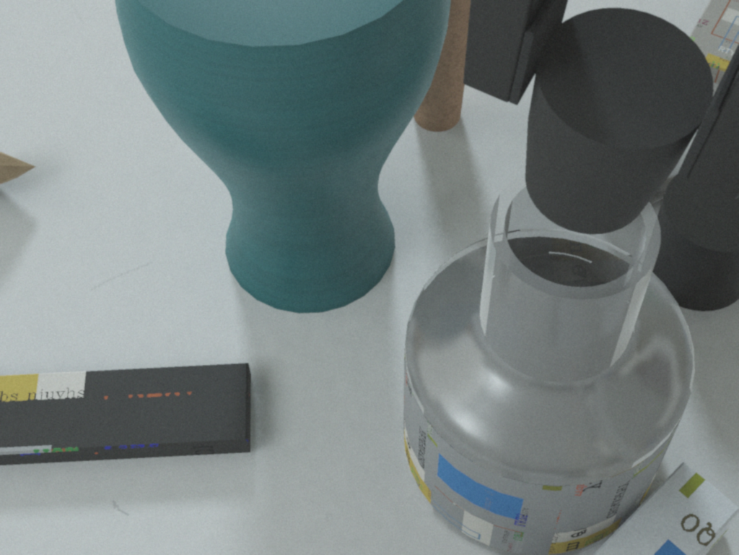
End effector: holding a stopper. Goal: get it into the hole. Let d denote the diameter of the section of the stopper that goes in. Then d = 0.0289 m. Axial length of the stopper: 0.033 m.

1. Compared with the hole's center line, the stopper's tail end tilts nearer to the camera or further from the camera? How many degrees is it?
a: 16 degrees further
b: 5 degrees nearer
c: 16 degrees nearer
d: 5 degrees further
b
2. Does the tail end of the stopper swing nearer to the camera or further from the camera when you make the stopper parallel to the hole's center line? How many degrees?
further, 5 degrees
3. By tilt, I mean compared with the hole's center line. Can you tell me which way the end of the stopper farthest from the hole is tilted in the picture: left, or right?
Right
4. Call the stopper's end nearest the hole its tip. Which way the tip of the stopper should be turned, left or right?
It should be turned to the right.
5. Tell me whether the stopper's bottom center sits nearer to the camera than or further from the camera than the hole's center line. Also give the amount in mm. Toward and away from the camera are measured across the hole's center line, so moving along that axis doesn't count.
further, 2.1 mm
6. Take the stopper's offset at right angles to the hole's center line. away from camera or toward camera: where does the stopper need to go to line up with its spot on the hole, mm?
toward camera, 2.1 mm
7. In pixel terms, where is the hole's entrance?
(575, 228)
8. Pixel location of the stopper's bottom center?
(586, 180)
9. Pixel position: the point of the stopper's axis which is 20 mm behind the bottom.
(608, 121)
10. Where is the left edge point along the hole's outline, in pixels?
(506, 213)
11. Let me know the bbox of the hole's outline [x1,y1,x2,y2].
[505, 173, 645, 286]
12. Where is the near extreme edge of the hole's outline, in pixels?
(562, 284)
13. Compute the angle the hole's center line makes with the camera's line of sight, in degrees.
37 degrees
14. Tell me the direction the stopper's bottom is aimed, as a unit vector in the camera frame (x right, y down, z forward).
[-0.03, 0.47, 0.88]
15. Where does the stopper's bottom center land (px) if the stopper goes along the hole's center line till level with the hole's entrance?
(577, 220)
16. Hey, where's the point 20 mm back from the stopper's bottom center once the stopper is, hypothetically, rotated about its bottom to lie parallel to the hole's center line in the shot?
(601, 113)
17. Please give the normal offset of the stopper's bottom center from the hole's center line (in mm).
2.1 mm
